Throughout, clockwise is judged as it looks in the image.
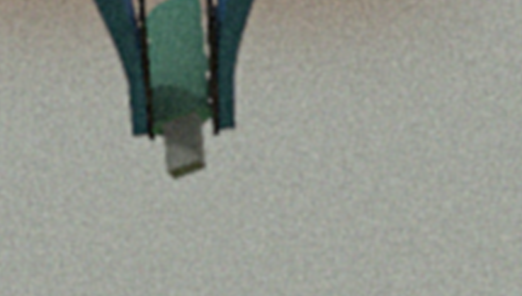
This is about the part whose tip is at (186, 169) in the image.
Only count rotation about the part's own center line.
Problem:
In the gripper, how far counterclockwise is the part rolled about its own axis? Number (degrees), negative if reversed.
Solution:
25
